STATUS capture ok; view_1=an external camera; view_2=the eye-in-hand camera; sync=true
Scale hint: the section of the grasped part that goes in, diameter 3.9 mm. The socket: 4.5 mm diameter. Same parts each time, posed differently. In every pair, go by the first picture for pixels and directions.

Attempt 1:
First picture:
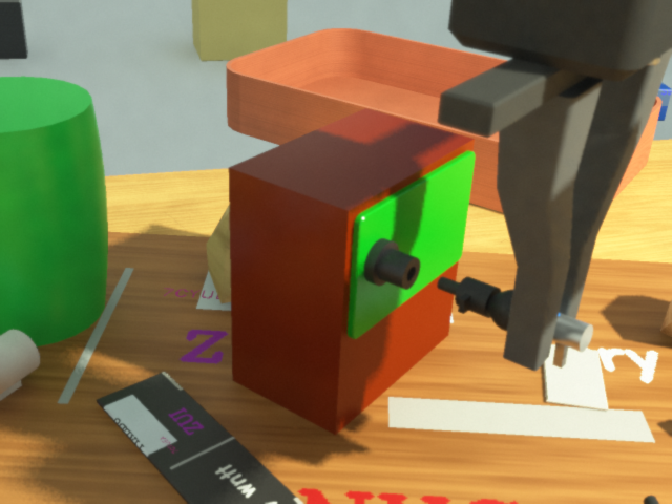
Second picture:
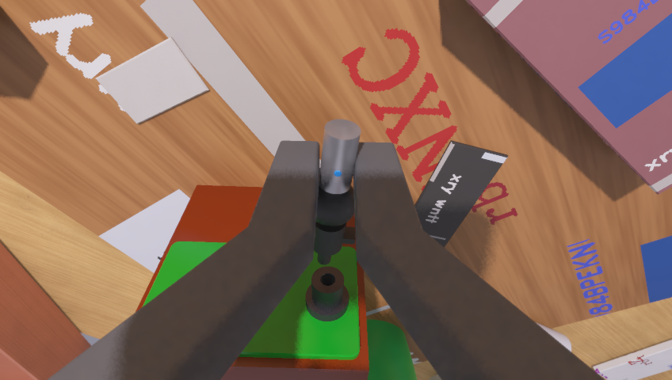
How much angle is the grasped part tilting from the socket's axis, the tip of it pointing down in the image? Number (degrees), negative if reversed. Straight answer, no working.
0
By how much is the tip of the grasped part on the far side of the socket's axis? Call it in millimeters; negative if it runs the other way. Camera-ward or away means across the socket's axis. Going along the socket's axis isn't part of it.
1
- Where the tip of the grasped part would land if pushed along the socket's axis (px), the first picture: (413, 272)

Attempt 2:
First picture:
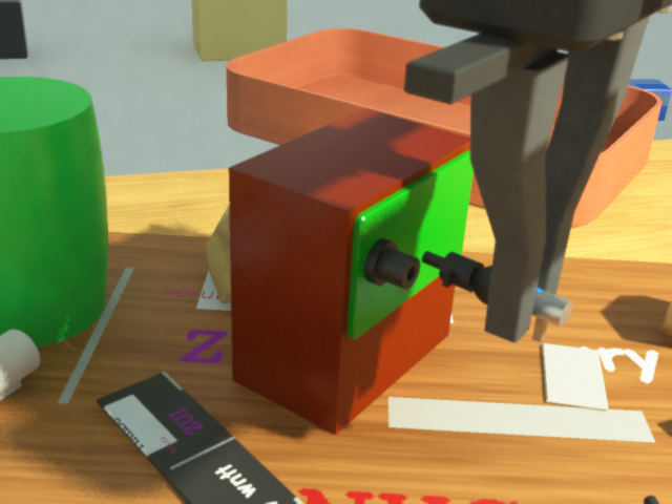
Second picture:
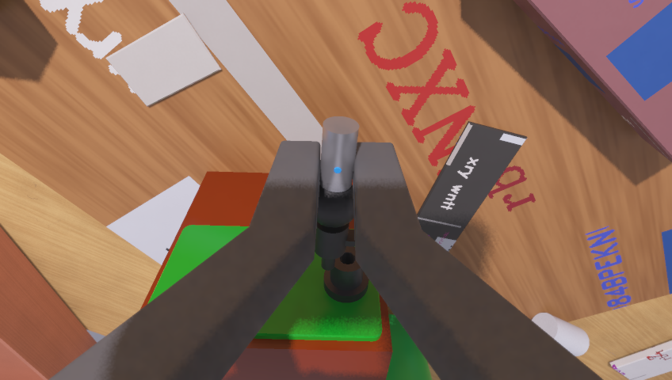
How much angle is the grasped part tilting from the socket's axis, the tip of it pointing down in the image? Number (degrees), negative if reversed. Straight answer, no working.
-2
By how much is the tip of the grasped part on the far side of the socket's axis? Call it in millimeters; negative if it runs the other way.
3
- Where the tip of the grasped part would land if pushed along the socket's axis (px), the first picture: (422, 255)

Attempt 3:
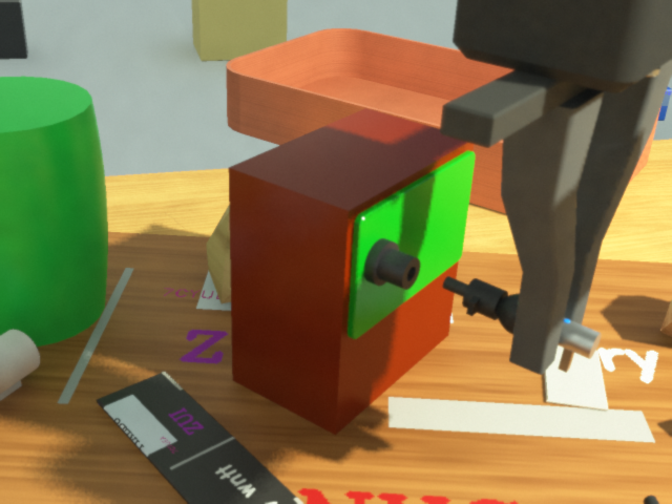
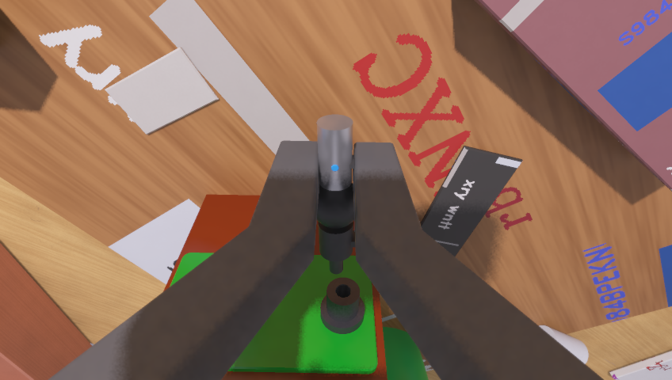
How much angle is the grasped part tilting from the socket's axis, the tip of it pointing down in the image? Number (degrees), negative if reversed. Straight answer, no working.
-2
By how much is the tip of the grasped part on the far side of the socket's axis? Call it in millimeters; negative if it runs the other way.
2
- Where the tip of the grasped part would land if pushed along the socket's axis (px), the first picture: (415, 270)

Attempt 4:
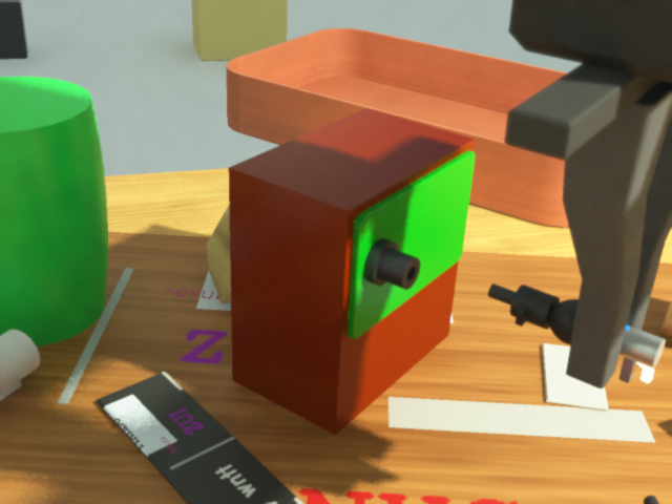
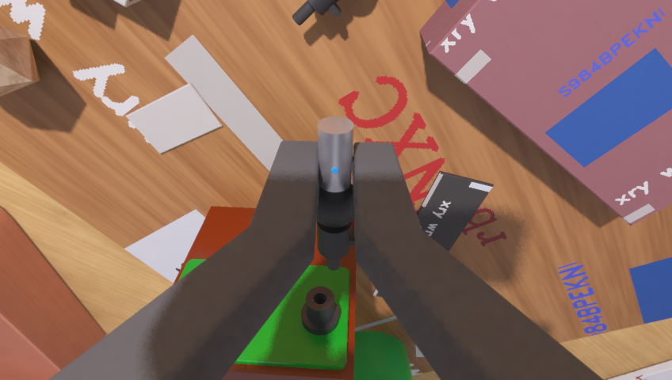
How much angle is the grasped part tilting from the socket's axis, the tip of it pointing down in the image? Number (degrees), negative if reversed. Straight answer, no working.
0
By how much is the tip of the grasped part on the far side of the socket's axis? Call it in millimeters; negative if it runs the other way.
-8
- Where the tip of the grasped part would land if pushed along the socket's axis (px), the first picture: (404, 257)
